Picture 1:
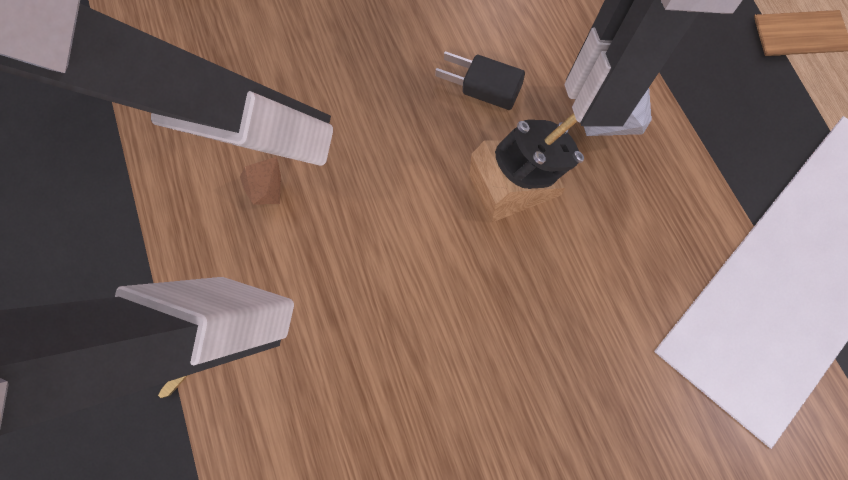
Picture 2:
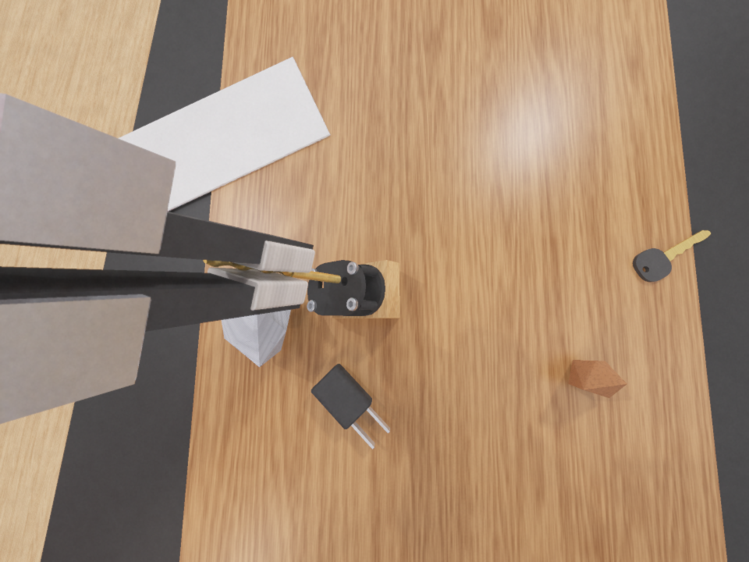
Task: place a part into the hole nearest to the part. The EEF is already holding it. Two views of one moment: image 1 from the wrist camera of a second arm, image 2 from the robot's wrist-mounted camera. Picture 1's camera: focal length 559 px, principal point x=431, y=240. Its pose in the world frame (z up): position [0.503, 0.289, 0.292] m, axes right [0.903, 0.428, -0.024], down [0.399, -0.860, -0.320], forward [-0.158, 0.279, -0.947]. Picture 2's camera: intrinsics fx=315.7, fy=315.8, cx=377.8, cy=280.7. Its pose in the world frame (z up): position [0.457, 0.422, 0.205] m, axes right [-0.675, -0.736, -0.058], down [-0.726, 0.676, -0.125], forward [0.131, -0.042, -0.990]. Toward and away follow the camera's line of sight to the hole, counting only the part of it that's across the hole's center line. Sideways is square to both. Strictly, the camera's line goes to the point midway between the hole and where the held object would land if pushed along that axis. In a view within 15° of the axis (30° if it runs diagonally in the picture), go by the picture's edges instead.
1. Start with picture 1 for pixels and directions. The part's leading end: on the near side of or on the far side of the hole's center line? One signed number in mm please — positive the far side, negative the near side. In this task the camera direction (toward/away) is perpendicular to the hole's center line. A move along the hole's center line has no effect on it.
-1.5
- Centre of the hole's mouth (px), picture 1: x=541, y=148
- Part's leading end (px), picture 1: x=547, y=142
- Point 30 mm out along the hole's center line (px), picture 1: x=585, y=109
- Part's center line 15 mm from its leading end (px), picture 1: x=568, y=122
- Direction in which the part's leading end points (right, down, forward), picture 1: [-0.52, 0.47, 0.71]
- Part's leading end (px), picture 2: x=338, y=279
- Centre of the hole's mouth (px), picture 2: x=344, y=281
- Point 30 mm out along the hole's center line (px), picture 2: x=296, y=274
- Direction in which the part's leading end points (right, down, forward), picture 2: [0.63, 0.10, 0.77]
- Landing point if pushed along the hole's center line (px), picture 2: x=346, y=280
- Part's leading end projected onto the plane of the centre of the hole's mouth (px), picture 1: x=539, y=148
